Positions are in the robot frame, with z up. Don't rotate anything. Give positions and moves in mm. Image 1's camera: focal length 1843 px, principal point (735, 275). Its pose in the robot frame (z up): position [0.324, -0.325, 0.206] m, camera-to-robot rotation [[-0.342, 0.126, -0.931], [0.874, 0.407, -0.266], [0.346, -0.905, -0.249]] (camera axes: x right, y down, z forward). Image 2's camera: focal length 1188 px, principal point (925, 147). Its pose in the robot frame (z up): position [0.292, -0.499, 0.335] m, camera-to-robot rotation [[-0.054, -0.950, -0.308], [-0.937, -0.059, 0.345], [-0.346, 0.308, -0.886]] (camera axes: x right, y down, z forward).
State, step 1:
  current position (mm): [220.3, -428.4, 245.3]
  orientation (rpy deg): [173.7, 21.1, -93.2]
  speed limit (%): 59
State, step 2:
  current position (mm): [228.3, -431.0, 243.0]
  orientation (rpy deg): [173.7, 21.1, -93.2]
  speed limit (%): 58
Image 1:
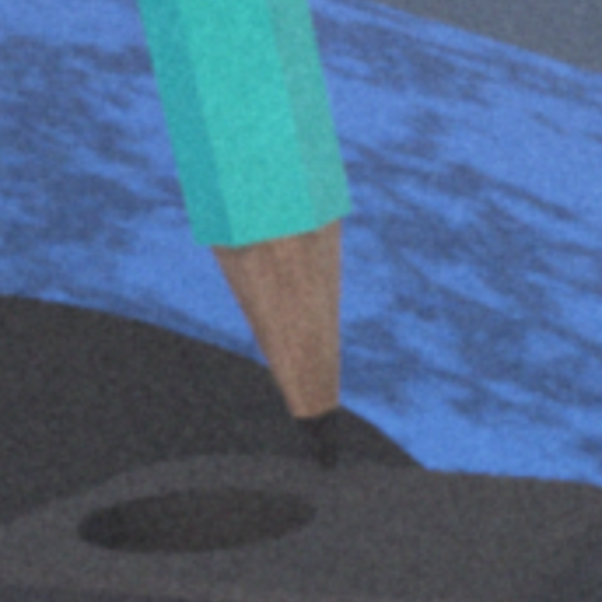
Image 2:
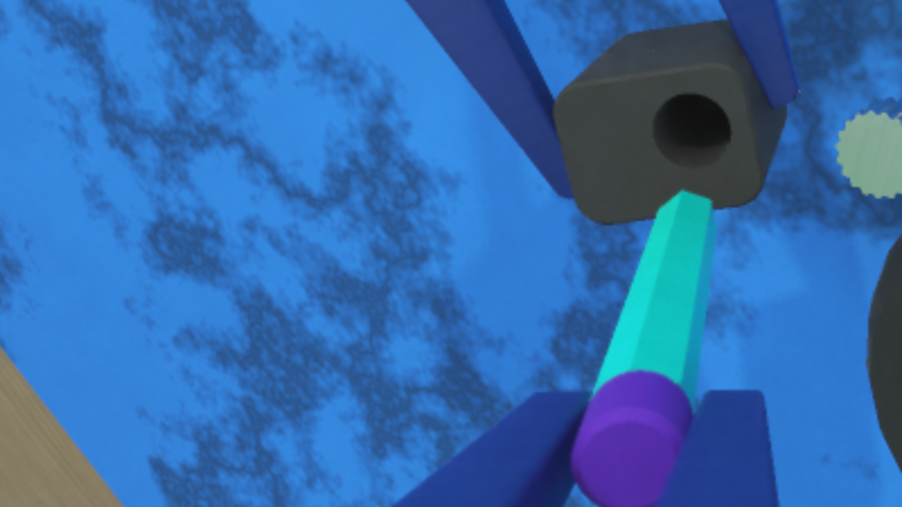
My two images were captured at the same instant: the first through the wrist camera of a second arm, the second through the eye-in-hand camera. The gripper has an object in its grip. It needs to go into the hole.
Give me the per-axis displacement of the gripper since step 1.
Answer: [8.0, -2.6, -2.3]

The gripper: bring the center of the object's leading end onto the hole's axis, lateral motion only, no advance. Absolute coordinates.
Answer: [241.7, -432.1, 242.4]
